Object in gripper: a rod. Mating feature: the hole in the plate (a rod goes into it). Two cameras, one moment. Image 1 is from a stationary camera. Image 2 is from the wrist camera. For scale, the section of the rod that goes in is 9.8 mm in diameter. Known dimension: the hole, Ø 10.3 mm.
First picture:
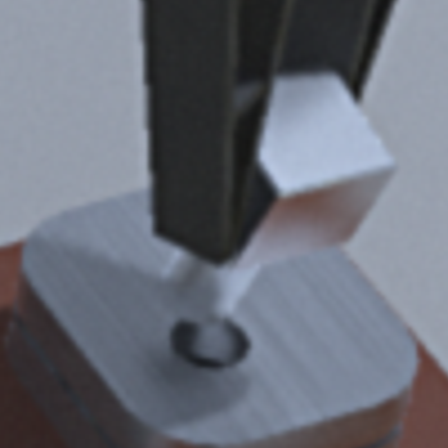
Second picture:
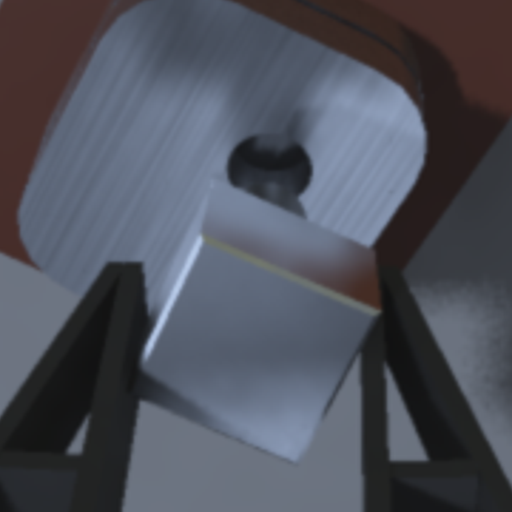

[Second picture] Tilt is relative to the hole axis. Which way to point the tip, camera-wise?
Toward the camera.
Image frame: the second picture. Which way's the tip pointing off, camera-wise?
Away from the camera.
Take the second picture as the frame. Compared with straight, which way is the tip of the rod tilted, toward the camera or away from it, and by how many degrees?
Away from the camera, 15.4°
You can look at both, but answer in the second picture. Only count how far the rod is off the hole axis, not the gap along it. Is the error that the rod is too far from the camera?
Yes
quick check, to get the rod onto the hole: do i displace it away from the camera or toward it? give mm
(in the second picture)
toward the camera, 3 mm
